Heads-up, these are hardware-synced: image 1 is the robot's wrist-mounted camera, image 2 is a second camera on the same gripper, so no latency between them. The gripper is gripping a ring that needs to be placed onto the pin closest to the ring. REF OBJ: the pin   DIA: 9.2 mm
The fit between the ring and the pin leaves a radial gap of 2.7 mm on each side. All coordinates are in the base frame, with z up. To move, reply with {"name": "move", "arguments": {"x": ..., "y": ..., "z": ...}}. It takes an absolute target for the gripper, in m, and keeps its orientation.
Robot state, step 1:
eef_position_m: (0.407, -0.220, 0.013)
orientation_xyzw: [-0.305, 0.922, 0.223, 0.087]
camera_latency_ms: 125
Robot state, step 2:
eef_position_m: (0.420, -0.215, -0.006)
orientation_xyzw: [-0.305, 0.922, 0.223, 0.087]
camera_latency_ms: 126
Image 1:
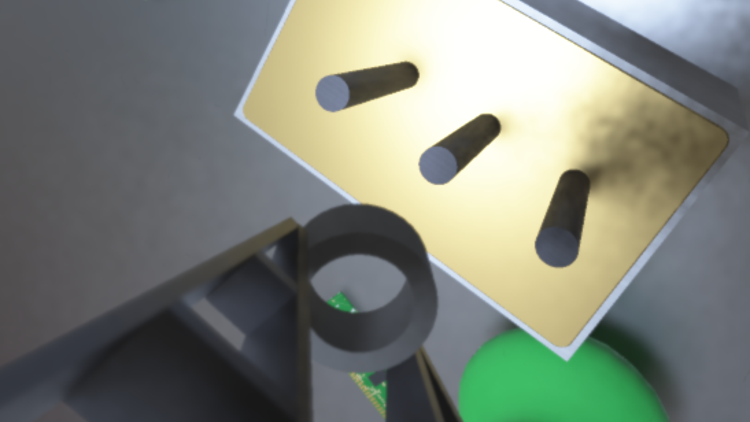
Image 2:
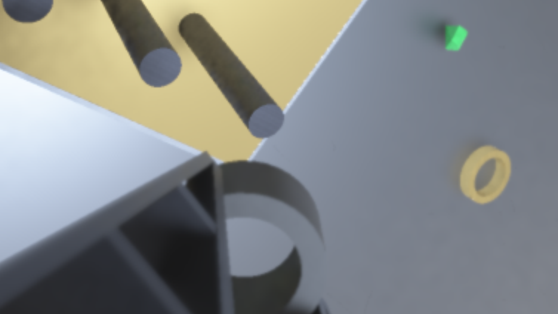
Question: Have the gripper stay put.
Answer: {"name": "move", "arguments": {"x": 0.420, "y": -0.215, "z": -0.006}}
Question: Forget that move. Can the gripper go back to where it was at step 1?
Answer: {"name": "move", "arguments": {"x": 0.407, "y": -0.220, "z": 0.013}}
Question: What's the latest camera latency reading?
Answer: 126 ms
